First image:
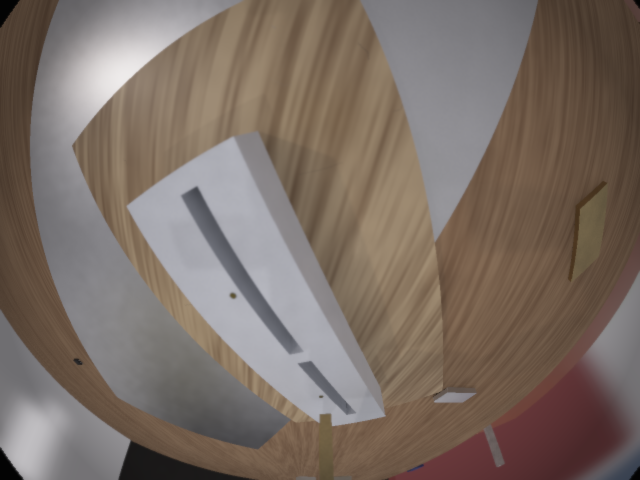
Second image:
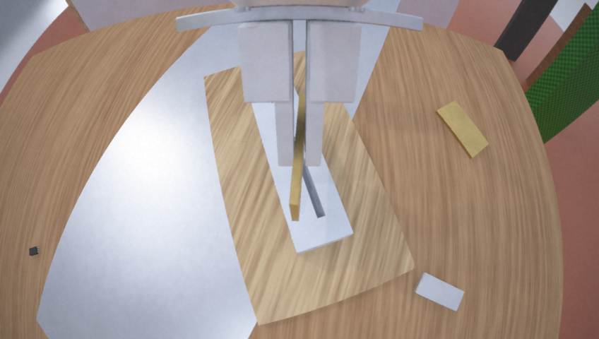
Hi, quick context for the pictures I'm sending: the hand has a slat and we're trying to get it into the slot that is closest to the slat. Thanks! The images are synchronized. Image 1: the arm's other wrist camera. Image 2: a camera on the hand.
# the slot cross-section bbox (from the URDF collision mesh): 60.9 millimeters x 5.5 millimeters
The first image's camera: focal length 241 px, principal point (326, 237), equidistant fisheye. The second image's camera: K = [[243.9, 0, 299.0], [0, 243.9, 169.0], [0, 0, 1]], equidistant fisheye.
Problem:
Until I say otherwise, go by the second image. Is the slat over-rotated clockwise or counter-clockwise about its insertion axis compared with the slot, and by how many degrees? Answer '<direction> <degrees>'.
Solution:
clockwise 22
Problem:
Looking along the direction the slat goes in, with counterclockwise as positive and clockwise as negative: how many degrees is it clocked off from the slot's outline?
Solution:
-22°
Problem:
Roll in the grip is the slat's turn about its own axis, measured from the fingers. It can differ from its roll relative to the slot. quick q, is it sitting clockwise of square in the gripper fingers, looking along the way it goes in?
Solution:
yes
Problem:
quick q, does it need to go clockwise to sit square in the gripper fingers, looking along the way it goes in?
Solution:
no
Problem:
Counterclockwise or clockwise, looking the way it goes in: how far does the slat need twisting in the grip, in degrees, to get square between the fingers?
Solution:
counterclockwise, 4 degrees
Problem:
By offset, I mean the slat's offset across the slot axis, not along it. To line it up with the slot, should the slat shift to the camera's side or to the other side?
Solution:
the other side
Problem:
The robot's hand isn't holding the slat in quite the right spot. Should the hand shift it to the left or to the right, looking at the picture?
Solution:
It should shift it to the right.
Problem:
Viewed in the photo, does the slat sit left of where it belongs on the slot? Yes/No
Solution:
Yes
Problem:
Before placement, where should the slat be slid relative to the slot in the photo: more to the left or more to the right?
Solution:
It should be slid more to the right.
